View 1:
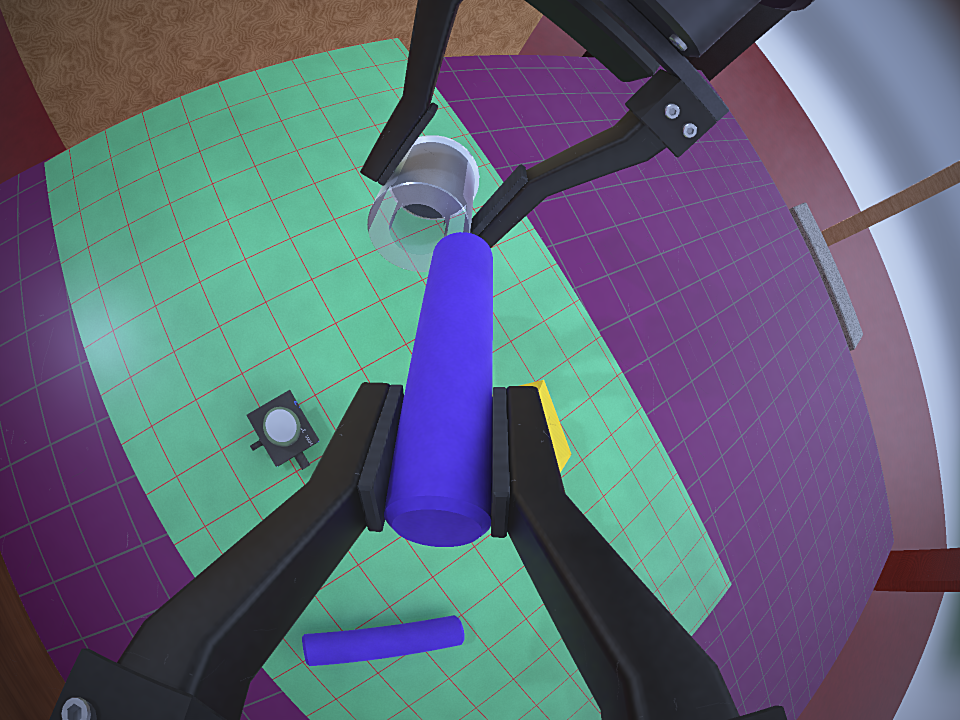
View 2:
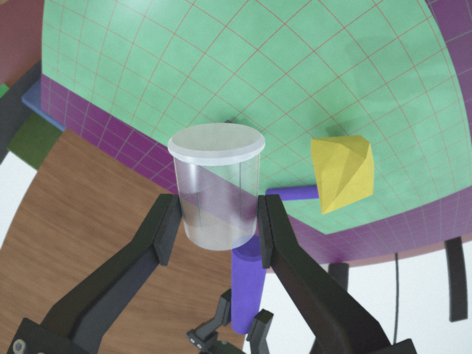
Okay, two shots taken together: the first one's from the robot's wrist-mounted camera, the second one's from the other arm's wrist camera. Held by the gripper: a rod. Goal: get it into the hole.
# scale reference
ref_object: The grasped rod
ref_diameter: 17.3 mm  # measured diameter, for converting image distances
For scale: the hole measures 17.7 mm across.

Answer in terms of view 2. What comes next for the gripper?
Tilt the rod's back end 2° to the far side, pivoting on its tip. Shift the rod 14 mm left and 5 mm to the far side. Then push it straight in.
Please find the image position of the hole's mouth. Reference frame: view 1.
(418, 230)
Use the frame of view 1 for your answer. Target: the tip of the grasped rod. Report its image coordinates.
(462, 256)
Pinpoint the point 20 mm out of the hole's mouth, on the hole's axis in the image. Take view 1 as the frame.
(407, 267)
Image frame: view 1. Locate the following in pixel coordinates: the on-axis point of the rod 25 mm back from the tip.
(457, 308)
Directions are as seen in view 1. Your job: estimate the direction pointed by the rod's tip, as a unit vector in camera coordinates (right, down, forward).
[0.02, -0.67, 0.74]
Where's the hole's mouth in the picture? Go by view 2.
(220, 225)
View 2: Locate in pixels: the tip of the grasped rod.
(251, 245)
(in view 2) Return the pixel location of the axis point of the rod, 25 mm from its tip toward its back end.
(248, 278)
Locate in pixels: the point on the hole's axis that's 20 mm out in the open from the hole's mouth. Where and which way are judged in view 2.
(222, 254)
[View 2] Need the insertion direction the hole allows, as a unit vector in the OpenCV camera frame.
[0.00, -0.89, -0.47]
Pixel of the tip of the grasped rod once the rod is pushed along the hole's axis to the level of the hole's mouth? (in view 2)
(251, 232)
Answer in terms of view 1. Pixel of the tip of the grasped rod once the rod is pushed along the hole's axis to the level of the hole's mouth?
(464, 242)
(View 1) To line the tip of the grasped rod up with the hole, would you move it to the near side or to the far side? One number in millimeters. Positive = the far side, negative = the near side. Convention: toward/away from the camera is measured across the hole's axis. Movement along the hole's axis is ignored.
-1
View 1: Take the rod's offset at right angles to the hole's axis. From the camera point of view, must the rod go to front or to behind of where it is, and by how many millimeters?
To front, 1 mm
